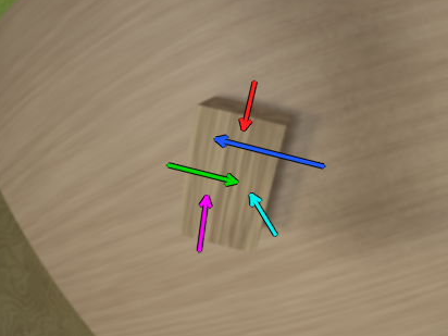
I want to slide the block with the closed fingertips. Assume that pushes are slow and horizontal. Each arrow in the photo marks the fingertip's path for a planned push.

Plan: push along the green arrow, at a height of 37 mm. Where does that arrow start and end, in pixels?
From [168, 165] to [235, 181]

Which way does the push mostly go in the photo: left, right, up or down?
right

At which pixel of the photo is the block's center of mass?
[233, 173]

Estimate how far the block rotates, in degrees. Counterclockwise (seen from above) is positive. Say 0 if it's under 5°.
0
